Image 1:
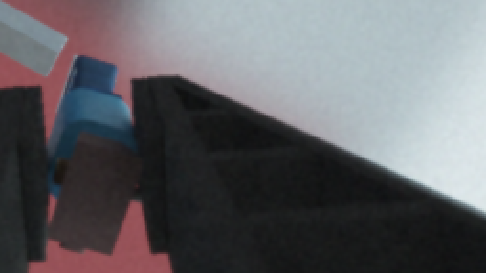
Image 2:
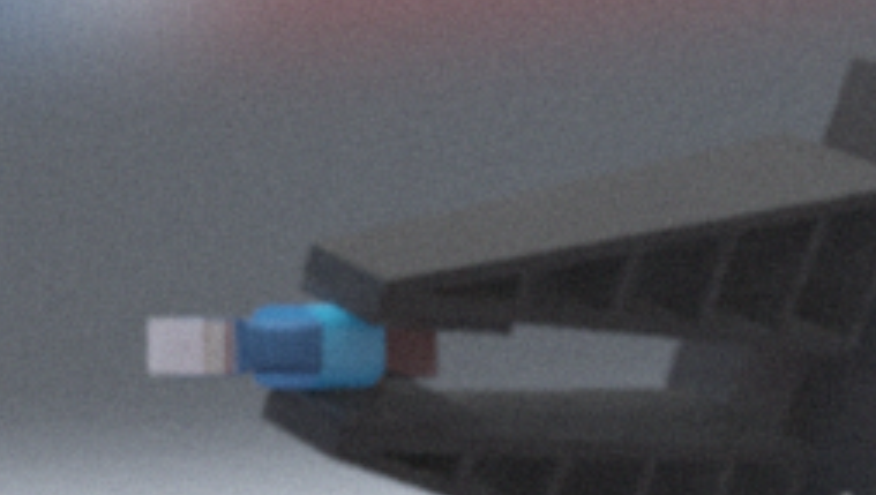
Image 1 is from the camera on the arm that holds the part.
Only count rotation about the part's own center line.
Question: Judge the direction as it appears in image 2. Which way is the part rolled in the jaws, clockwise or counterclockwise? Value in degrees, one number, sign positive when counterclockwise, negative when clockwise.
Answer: 21
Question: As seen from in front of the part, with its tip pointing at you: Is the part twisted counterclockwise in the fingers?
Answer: yes
